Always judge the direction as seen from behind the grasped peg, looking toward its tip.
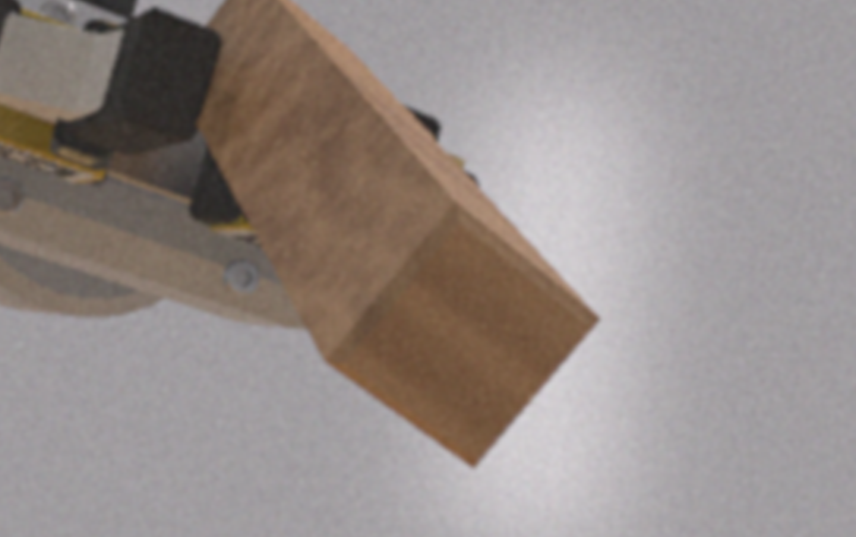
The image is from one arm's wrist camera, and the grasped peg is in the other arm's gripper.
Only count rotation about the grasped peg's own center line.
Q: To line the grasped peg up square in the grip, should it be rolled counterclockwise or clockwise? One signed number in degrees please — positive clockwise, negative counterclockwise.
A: 17

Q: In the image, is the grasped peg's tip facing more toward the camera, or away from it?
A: toward

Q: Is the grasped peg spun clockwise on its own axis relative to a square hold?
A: no
